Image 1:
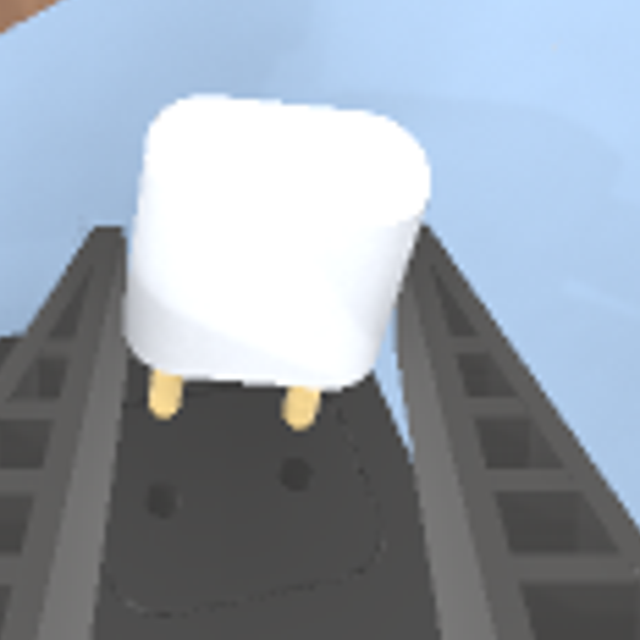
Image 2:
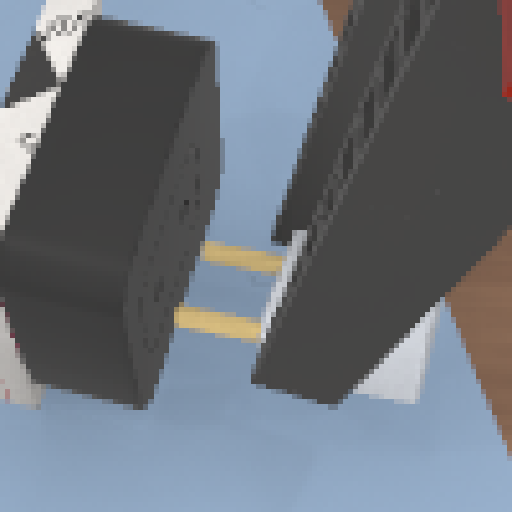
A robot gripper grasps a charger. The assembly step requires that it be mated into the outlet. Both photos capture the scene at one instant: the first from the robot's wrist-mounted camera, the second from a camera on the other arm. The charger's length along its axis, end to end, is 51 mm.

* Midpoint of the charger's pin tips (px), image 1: (230, 410)
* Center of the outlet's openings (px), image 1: (230, 486)
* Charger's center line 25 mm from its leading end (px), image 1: (257, 296)
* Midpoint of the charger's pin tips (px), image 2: (190, 282)
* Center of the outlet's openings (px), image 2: (171, 249)
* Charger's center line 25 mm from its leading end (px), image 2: (307, 305)
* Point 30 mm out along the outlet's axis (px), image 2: (315, 283)
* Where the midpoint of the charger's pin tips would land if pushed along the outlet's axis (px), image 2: (171, 277)
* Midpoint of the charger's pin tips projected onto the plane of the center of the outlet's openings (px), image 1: (227, 428)
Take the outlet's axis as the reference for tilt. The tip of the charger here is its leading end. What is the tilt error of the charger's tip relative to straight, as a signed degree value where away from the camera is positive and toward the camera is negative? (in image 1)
+4°
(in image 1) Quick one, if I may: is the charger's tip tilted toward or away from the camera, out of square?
Away
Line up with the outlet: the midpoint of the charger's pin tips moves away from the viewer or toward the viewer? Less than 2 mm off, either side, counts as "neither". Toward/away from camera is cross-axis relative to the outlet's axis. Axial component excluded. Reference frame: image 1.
Toward
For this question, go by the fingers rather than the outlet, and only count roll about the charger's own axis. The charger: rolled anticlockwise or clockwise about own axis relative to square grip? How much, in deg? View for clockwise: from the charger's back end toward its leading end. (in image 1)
0°
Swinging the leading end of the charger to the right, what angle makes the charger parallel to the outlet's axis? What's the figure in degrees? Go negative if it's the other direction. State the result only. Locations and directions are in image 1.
2
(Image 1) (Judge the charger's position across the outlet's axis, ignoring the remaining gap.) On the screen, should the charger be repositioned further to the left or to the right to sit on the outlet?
It should be repositioned further to the right.
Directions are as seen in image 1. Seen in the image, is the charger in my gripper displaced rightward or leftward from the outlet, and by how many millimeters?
Leftward, 2 mm
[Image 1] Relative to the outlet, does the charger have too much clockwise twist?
Yes.
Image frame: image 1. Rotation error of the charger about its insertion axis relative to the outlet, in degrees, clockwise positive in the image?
+16
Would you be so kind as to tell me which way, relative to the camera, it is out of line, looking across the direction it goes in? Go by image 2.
Away from the camera
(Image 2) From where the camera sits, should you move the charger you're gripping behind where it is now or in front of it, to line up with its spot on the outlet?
In front
